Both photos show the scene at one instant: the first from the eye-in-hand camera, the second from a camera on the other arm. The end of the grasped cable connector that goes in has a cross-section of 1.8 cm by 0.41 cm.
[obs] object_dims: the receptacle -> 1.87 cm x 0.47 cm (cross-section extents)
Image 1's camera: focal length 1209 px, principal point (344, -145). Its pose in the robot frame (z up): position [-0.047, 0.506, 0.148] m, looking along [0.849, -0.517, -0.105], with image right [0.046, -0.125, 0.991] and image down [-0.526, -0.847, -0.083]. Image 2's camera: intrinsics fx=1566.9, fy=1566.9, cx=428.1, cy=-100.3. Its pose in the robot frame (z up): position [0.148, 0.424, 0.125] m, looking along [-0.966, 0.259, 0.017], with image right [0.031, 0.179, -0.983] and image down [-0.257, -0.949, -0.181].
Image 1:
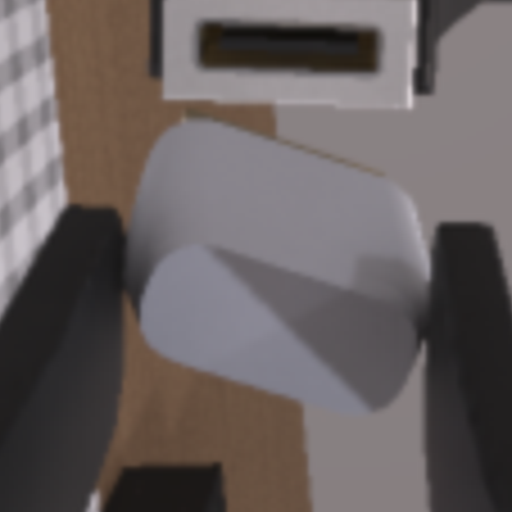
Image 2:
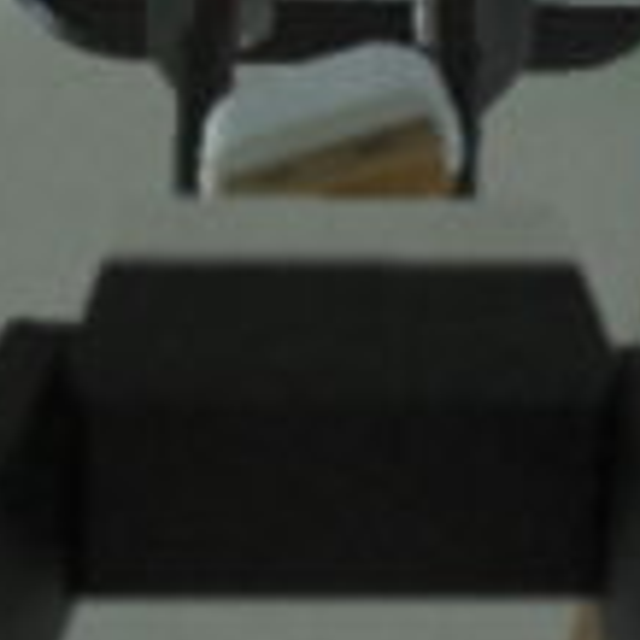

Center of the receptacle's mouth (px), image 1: (288, 48)
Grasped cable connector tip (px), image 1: (278, 161)
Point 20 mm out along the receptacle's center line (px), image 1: (280, 116)
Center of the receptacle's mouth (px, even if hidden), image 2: (340, 290)
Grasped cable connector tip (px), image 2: (337, 203)
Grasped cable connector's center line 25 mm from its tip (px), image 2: (324, 108)
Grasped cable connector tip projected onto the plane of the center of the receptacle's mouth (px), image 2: (337, 333)
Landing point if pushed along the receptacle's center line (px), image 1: (288, 74)

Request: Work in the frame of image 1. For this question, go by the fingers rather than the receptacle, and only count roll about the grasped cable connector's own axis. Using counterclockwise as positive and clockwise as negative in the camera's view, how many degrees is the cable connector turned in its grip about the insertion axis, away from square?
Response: -18.1°

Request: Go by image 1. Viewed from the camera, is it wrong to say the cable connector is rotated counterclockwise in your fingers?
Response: Yes

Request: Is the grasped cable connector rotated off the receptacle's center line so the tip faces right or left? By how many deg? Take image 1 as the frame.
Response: Left, 2.6°

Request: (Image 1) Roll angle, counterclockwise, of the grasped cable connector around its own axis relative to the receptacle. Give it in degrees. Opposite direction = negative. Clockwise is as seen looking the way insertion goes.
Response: -18.0

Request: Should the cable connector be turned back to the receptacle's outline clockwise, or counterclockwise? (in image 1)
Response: counterclockwise

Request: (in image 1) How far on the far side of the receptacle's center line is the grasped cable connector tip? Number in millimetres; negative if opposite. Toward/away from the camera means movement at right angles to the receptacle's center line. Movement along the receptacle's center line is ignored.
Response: 2.8

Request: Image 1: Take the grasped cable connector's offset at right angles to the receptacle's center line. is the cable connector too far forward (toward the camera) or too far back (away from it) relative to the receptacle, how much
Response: too far back, 2.8 mm

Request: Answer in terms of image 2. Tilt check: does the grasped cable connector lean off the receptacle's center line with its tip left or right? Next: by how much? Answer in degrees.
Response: Right, 2.6°

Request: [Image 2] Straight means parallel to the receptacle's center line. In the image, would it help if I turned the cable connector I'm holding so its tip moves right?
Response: No
